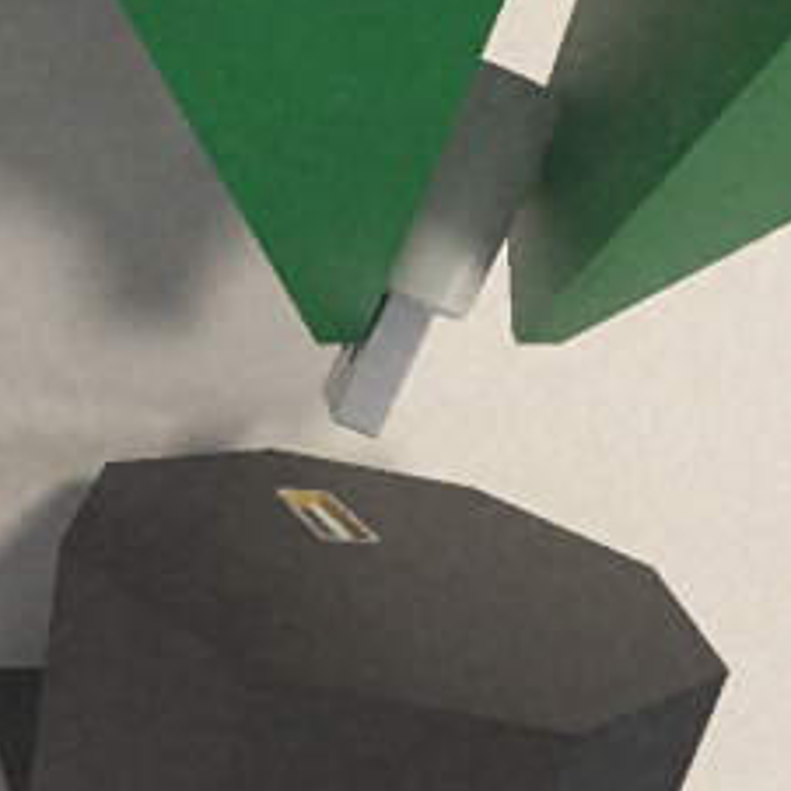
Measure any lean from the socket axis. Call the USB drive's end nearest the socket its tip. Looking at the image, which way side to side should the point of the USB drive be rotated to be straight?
Right
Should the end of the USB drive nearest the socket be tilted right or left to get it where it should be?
right
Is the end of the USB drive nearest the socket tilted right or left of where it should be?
left
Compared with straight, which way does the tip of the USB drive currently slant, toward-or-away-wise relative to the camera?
Toward the camera
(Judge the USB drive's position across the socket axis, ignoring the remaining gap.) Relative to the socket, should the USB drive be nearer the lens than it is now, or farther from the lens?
Farther
